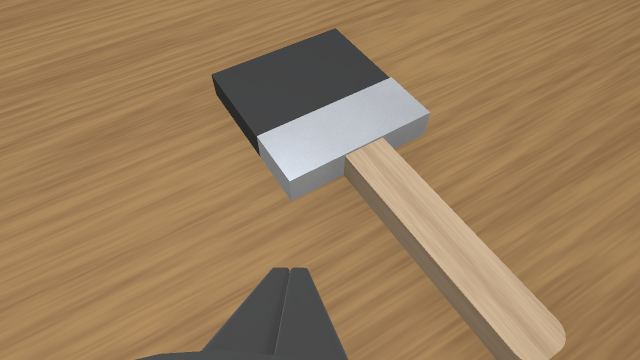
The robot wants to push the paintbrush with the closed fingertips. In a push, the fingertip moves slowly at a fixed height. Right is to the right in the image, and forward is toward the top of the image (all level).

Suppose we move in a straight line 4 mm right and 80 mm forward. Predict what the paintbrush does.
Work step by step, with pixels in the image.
The push goes from [290, 288] to [307, 110].
In the image, it goes mostly up.
The center of mass is at [349, 140].
The push's line passes left of the center of mass.
Pushing up, left of the center of mass, turns it clockwise.
Answer: It slides, and turns clockwise by about 25° (seen from above).
